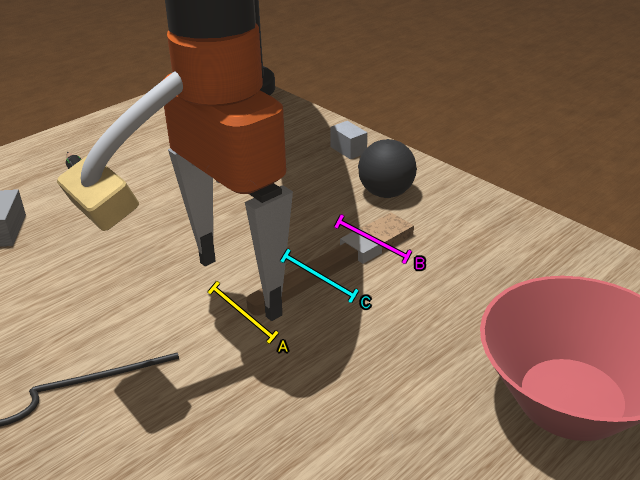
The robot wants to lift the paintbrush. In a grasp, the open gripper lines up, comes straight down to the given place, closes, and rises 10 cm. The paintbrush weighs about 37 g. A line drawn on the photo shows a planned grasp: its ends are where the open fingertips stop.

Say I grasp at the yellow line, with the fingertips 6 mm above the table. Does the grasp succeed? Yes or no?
No
